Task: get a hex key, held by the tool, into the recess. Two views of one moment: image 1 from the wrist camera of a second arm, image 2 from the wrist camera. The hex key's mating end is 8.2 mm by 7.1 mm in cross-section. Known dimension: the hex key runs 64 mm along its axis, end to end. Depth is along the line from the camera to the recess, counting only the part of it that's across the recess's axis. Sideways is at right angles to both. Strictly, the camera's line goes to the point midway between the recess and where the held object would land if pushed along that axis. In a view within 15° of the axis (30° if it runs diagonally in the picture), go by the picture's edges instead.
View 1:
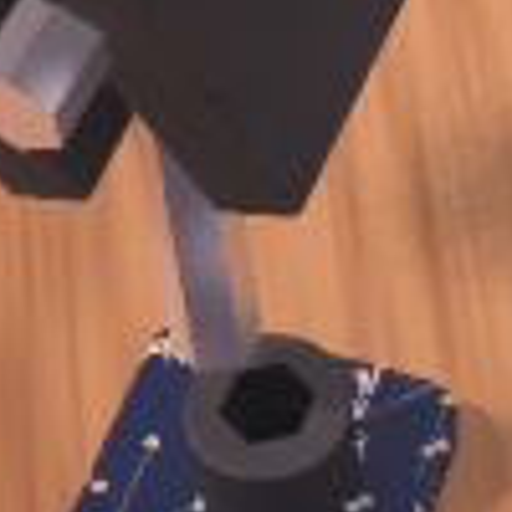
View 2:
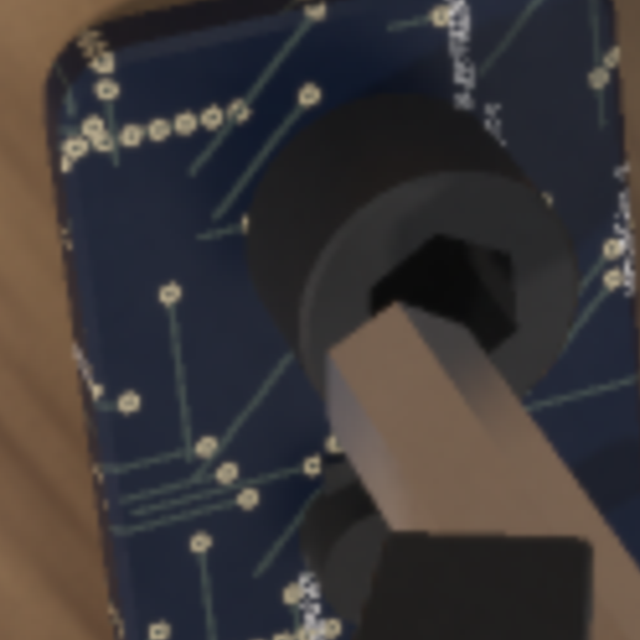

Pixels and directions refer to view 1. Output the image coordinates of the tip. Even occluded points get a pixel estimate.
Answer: (216, 338)

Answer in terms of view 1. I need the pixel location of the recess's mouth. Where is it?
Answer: (267, 403)

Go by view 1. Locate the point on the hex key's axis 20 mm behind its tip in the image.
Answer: (195, 210)

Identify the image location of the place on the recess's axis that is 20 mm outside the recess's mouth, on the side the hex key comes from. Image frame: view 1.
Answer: (248, 280)

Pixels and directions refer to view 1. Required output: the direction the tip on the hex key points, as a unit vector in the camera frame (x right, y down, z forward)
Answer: [0.01, 0.65, 0.76]

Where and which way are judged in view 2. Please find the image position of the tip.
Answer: (394, 371)

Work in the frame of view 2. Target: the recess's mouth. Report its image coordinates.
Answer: (443, 310)

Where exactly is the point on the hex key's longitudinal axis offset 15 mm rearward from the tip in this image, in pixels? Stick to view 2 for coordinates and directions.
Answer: (491, 518)

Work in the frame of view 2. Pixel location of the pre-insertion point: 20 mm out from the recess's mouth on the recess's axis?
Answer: (574, 494)

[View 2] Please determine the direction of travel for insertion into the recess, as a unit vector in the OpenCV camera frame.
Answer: [-0.42, -0.30, 0.85]

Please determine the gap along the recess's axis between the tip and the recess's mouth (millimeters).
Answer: 7 mm

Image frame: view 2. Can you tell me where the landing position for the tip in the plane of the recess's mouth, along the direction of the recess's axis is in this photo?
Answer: (355, 311)

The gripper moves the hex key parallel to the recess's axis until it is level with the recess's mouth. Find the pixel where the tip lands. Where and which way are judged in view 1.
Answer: (223, 379)

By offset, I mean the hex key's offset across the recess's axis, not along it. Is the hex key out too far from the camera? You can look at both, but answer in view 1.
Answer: Yes

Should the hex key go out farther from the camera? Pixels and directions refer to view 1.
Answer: No

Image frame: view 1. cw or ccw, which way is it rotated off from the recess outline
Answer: cw

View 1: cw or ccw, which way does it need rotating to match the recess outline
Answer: ccw

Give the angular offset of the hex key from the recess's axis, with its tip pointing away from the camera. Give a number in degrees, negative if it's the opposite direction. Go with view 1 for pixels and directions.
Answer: 0

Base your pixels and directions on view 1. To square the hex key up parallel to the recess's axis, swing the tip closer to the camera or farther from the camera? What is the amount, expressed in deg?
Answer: 0°
